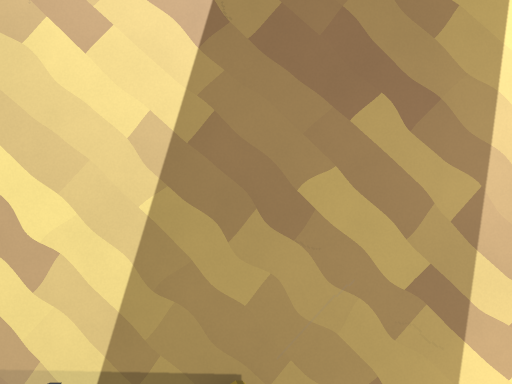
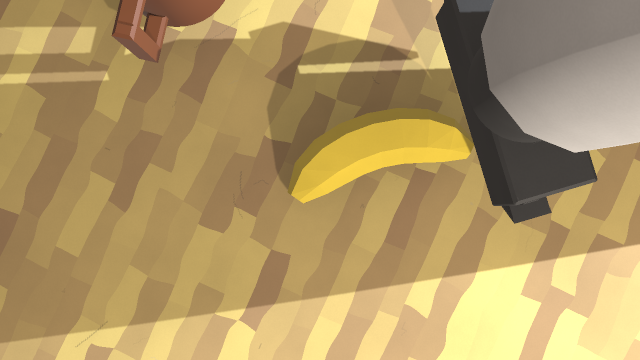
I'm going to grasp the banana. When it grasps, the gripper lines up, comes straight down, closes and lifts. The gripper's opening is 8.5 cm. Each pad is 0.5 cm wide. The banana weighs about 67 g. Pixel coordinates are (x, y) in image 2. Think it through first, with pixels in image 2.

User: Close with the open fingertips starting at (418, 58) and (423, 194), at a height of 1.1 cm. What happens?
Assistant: Way in: clear.
The fingers overlap it by 1.8 cm from their tips.
Width at the pads: 3.3 cm
Once gripped, the pads press on it head-on.
Weight: about 67 g
Center of mass: (377, 147), 2.9 cm horizontally from the middle of where it's gripped
The pads can hold that.
Answer: It's held firmly, and lifts cleanly.
